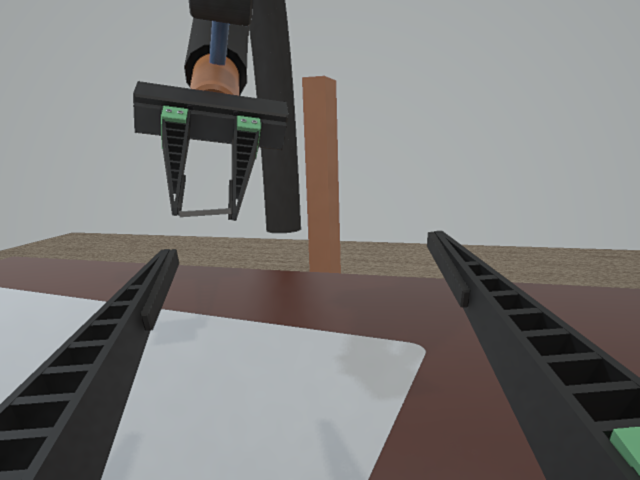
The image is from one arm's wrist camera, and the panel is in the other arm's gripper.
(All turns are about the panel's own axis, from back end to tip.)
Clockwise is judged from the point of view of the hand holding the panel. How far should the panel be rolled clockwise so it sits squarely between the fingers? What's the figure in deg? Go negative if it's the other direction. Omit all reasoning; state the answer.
-9

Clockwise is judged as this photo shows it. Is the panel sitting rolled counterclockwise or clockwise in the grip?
Counterclockwise

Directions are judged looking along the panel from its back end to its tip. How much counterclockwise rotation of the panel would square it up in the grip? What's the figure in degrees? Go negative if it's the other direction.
9

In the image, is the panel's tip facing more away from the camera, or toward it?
Toward

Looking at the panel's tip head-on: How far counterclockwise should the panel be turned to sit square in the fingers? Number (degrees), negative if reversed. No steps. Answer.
-9
